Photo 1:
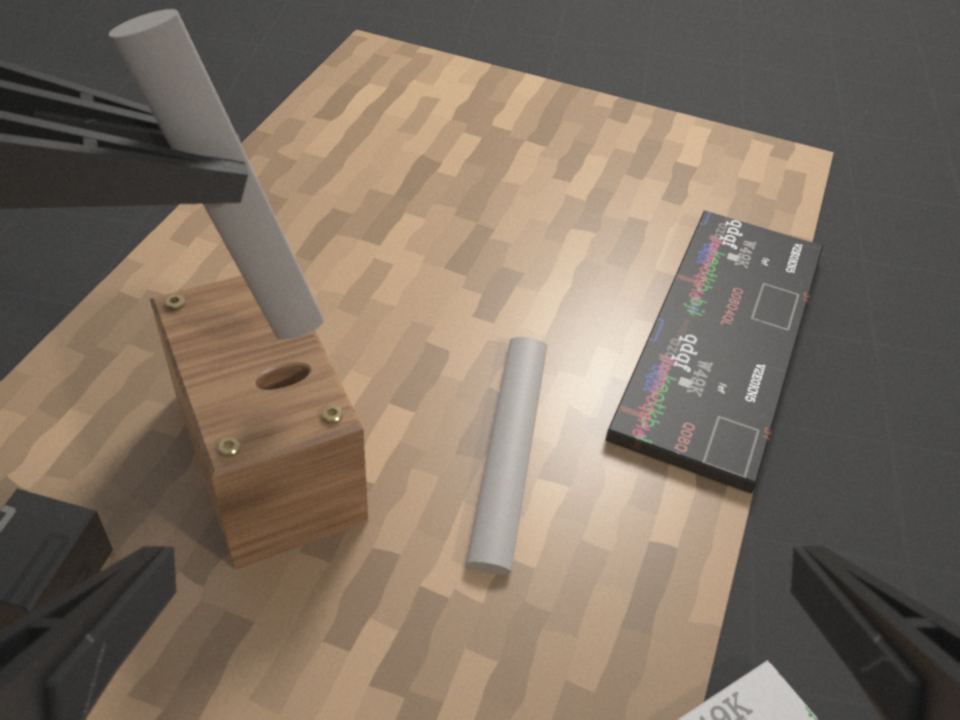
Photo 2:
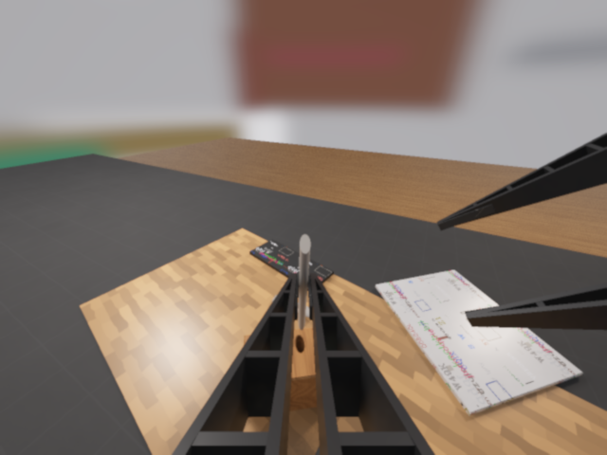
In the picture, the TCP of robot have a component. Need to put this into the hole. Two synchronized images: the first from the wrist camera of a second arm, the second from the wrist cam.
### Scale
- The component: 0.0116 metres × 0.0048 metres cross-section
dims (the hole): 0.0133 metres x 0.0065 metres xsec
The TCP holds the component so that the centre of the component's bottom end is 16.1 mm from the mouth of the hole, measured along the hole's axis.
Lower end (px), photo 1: (300, 328)
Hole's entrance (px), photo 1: (282, 376)
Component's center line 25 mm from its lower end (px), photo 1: (261, 252)
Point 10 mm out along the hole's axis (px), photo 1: (278, 347)
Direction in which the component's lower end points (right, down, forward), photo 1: [0.17, 0.60, 0.78]
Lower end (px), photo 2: (301, 321)
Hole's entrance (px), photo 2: (299, 343)
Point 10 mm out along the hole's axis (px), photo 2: (299, 334)
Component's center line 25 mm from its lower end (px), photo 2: (302, 303)
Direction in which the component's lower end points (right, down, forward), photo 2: [-0.02, 0.72, 0.69]
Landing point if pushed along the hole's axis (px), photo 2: (301, 336)
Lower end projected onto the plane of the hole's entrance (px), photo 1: (305, 375)
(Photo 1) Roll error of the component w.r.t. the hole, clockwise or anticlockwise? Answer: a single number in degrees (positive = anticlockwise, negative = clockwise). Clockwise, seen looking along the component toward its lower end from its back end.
-8
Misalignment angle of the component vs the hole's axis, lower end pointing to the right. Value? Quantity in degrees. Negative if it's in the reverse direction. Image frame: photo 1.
+14
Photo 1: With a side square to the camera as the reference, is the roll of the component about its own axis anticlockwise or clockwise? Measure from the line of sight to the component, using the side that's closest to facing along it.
Clockwise
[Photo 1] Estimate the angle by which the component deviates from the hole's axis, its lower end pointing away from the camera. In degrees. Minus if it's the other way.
+2
